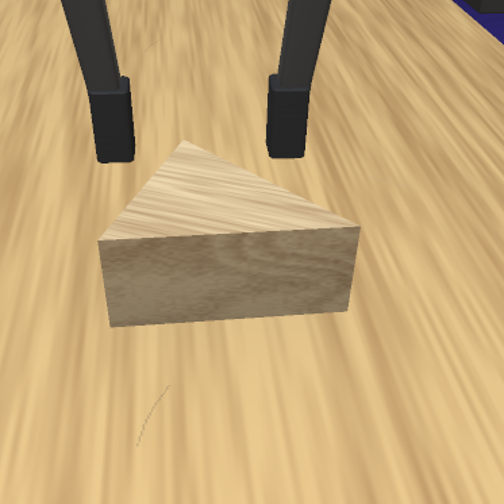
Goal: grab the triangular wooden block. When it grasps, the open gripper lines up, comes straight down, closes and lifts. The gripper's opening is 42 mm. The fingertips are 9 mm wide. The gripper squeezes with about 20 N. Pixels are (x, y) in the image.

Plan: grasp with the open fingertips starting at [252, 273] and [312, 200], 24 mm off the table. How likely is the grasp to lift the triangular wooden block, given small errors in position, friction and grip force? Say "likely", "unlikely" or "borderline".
borderline
